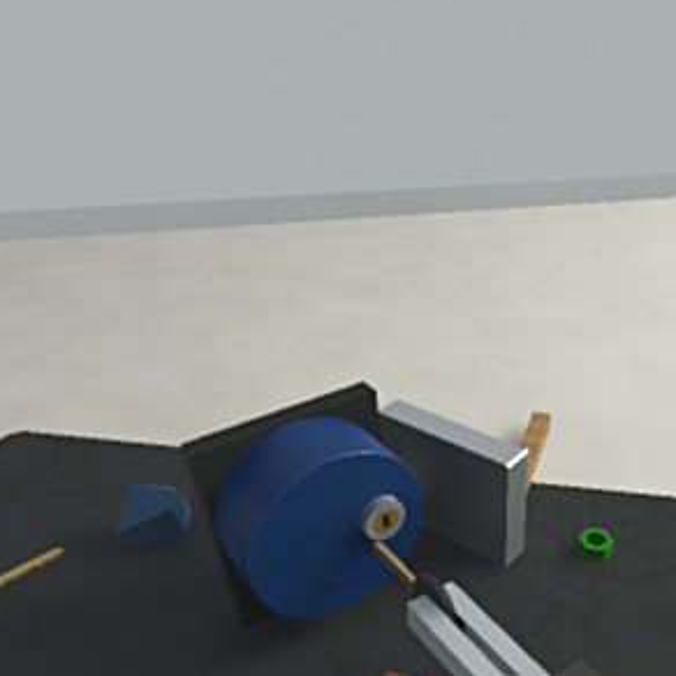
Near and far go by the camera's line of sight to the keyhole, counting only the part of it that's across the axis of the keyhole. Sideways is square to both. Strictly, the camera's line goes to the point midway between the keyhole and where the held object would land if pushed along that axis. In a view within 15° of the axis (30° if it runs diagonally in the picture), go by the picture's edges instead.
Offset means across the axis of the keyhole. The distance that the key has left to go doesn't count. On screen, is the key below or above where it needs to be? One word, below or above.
below
